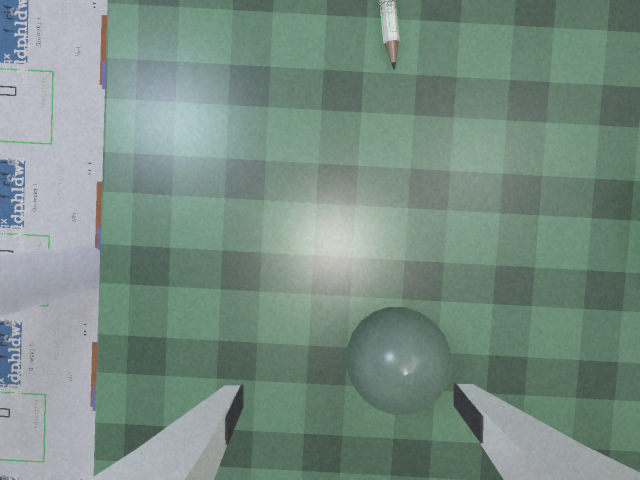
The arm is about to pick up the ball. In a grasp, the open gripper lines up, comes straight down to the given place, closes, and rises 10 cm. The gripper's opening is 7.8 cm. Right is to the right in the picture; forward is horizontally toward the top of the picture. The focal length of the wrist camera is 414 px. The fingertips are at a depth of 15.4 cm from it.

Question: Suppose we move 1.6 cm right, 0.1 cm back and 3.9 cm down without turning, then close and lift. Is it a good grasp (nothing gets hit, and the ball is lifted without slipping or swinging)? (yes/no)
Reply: yes

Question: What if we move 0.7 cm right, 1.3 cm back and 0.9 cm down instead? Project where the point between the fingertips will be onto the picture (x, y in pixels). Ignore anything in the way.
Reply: [364, 416]

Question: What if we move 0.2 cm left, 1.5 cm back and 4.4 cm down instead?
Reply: [337, 387]

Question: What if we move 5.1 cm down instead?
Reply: [341, 351]

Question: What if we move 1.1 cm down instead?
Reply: [346, 382]
